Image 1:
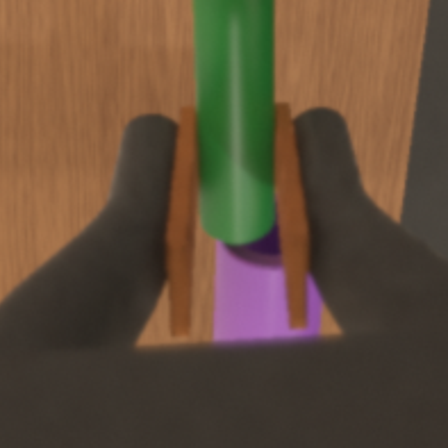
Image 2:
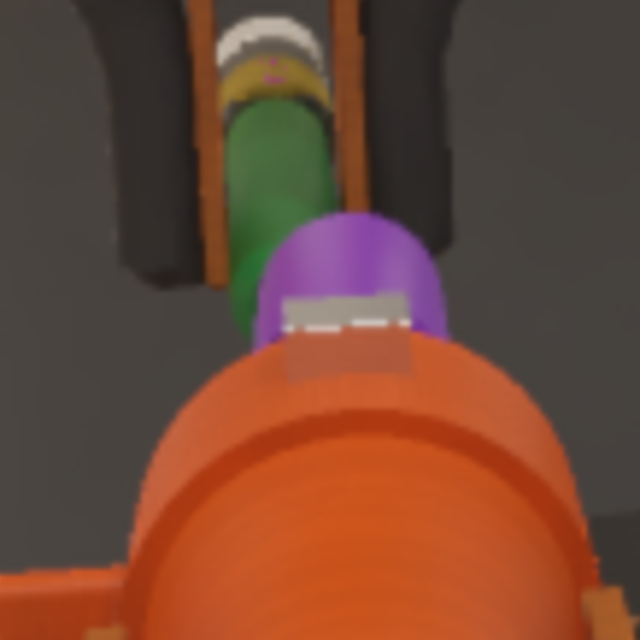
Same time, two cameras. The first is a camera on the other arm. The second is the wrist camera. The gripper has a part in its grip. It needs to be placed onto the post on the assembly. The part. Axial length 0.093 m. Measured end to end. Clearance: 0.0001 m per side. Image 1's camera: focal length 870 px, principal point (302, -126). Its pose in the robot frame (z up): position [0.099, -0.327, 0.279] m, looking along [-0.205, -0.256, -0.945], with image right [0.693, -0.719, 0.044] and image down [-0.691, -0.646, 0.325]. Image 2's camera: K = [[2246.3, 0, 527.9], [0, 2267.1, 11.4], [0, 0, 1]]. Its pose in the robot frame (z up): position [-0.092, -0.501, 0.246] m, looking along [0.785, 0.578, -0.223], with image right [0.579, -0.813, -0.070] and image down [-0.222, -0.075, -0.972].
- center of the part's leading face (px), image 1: (272, 227)
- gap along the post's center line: 0.5 mm
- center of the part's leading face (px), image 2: (350, 300)
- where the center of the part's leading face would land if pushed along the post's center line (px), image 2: (349, 298)
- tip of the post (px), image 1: (237, 226)
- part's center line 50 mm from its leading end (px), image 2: (360, 569)
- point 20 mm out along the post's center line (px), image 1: (239, 341)
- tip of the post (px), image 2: (293, 304)
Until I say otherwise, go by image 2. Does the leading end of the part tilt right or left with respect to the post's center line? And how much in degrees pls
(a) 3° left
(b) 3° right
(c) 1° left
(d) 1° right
b
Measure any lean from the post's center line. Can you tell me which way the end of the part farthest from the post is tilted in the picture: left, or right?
Left
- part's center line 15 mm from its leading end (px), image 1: (267, 316)
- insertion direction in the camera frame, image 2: [-0.14, -0.21, 0.97]
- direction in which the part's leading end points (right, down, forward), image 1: [0.06, -0.95, -0.30]
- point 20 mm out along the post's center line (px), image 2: (302, 395)
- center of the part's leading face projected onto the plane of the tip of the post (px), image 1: (272, 224)
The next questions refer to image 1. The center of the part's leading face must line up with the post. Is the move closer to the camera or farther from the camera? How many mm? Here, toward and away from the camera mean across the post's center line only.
0.0 mm
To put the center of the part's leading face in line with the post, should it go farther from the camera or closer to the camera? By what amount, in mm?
0.0 mm
